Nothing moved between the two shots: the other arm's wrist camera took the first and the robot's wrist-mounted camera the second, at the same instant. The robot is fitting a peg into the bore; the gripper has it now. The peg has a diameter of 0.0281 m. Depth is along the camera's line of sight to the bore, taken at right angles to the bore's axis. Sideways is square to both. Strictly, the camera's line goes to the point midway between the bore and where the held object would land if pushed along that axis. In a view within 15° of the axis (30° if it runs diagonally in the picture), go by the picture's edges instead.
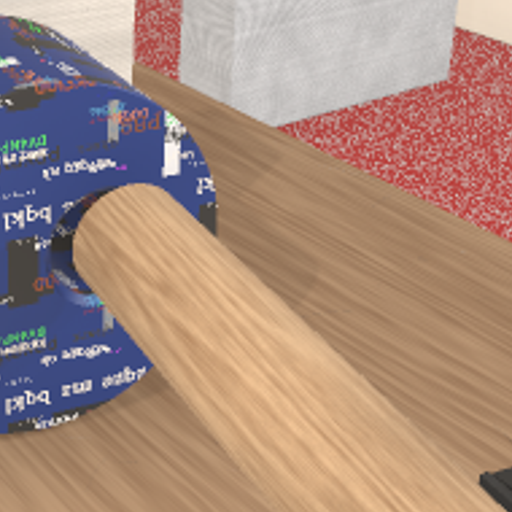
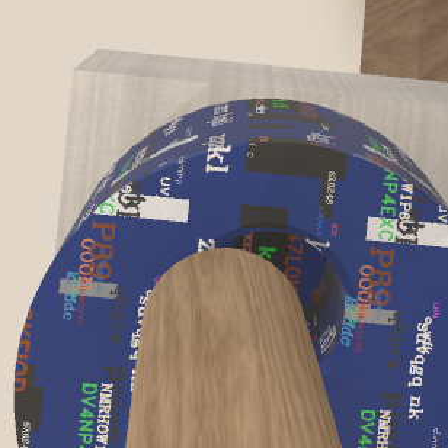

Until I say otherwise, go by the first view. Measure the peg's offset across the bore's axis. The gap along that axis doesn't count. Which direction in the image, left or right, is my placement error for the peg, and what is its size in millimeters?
Right, 5.0 mm

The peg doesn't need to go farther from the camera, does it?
Yes, it does.

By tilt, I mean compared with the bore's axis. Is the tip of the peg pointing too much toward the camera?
Yes

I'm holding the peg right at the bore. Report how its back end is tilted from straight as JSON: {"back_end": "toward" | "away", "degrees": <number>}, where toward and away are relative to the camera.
{"back_end": "away", "degrees": 2}
